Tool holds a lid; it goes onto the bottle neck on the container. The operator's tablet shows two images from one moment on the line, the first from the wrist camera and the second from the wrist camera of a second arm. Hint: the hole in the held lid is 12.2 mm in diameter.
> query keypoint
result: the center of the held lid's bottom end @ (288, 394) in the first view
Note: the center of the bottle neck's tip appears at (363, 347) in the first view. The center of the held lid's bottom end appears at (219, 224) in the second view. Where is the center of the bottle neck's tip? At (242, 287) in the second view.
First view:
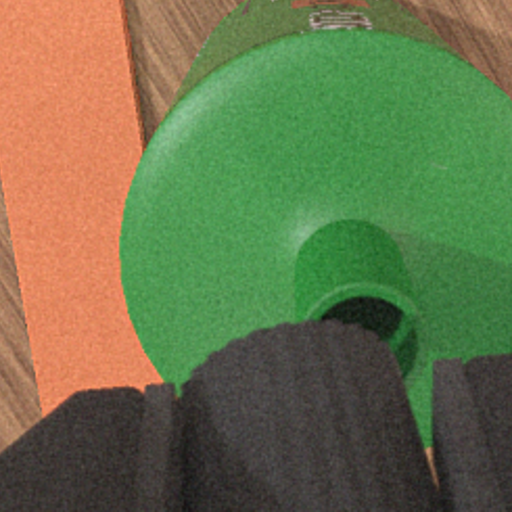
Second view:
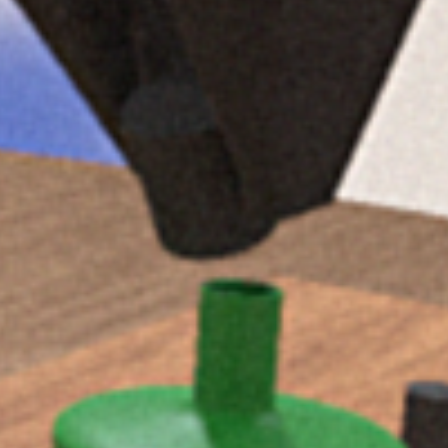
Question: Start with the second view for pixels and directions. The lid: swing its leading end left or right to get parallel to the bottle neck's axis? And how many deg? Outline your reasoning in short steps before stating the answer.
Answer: Leading end at (219, 224)
10 mm back along its center line: (202, 163)
If it were straight, that would be at (223, 152)
The difference has a component of 20.2 px left
At about 7.41 px/mm, that's 20.2 / 7.41 = 2.7 mm
Its back end leans asin(2.7 / 10) = 16° that way, so its leading end points right
Answer: left, 16°
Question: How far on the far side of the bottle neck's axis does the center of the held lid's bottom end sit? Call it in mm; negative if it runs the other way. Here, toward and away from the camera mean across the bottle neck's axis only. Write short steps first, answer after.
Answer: The second view: leading end at (219, 224), bottle neck at (242, 287)
The first view: leading end at (288, 394), bottle neck at (363, 347)
Let g be the gap along the axis, d the offset away from the second view's camera, and s the offset to the right in the second view
s ≈ -3.7 mm
In the second view it looks 8.4 mm out along the axis: 0.98 g + 0.21 d = 8.4
In the first view it looks 2.3 mm out along the axis: 0.46 g - 0.63 d - 0.63 s = 2.3
Solving: g = 7.4 mm, d = 5.5 mm
Answer: 5.5
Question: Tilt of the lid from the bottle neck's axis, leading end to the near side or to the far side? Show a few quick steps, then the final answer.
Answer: If it were straight, the lid would be seen about 80° from end-on
It's seen about 57° from end-on
Its back end leans 80 - 57 = 23° to the near side, so its leading end points to the far side
Answer: far side
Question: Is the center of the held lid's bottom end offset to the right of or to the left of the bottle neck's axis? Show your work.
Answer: Leading end at (219, 224), bottle neck at (242, 287)
Gap along the axis ≈ 7.4 mm
Pushed straight on, it lands at (215, 276)
Its miss has a component of 26.7 px left
Scale that way ≈ 7.31 px/mm
Offset = 26.7 / 7.31 = 3.7 mm
Answer: left
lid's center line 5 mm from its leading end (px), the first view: (300, 454)
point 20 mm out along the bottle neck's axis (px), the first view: (391, 497)
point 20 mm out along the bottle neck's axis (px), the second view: (251, 140)
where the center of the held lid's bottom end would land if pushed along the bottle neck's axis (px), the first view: (288, 348)
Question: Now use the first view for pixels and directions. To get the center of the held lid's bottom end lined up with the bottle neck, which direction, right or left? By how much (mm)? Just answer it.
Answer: right, 6.5 mm
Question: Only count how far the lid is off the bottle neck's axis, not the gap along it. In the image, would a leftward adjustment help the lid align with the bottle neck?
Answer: No
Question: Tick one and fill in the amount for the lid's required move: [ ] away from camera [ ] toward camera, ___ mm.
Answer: Away from camera, 0.7 mm
